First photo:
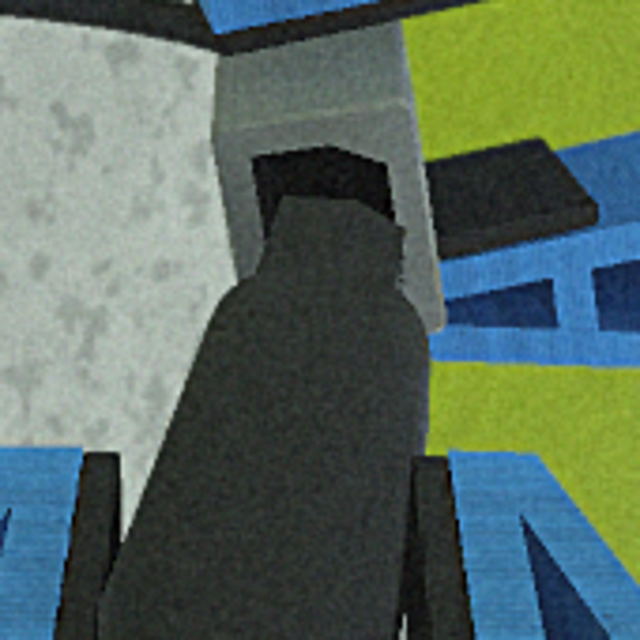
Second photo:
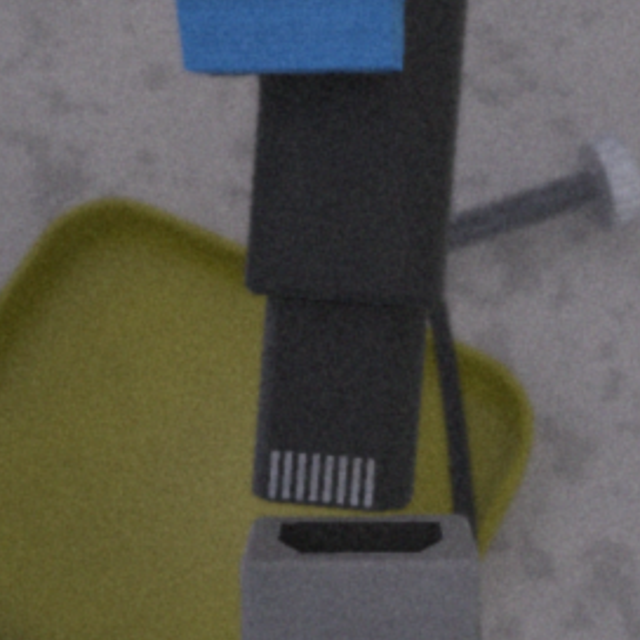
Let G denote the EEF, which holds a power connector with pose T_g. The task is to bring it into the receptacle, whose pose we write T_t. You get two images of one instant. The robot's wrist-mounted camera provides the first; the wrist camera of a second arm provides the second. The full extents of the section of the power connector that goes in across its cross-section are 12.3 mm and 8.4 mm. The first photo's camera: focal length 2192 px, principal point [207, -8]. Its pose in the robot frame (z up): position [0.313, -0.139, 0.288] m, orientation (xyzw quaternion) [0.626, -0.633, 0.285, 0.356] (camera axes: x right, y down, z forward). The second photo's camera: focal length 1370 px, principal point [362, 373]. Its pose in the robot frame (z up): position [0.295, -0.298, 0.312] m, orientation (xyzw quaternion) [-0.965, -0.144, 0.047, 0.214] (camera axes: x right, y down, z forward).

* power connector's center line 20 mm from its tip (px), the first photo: [310, 412]
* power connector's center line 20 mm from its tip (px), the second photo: [349, 246]
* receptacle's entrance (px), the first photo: [330, 232]
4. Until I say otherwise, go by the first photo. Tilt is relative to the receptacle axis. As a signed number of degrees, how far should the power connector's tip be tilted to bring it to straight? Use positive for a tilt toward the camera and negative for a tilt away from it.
+4°
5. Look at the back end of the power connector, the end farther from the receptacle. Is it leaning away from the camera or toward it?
Toward it
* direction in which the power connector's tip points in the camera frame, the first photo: [0.16, -0.26, 0.95]
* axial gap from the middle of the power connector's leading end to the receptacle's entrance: 3 mm
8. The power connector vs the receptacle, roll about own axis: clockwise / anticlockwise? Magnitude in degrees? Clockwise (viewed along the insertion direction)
9° clockwise
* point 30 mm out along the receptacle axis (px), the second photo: [357, 152]
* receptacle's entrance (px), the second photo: [360, 536]
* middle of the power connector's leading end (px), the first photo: [342, 282]
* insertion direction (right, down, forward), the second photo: [0.01, 0.99, 0.15]
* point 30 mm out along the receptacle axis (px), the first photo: [343, 462]
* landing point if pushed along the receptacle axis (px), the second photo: [329, 538]
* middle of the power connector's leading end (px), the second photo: [329, 501]
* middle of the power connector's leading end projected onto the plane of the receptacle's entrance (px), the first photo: [341, 263]
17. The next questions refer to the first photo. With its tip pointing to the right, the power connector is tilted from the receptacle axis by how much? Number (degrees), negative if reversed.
7
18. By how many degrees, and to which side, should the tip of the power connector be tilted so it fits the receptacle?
7° to the left
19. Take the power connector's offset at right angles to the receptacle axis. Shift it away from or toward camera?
Toward
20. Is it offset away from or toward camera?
Away
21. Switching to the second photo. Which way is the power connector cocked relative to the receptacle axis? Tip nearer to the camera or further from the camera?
nearer
